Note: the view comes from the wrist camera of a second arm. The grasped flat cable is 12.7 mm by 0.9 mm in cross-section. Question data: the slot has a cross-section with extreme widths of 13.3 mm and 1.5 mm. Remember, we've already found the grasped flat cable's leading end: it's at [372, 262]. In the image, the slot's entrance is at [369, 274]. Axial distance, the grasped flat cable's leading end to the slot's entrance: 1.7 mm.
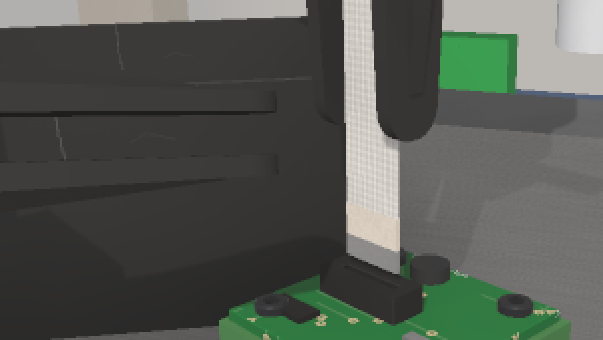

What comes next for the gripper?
Shift the grasped flat cable 0.6 mm left and 1.6 mm towards the camera. Then slide it straight in.
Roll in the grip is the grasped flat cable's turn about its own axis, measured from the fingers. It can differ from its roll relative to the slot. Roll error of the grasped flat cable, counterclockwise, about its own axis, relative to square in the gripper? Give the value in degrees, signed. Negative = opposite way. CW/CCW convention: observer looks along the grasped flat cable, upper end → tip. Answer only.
0.0
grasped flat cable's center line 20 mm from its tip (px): [371, 156]
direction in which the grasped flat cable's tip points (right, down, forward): [0.02, 0.96, 0.27]
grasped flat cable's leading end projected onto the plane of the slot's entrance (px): [372, 271]
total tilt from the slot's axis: 0.1°
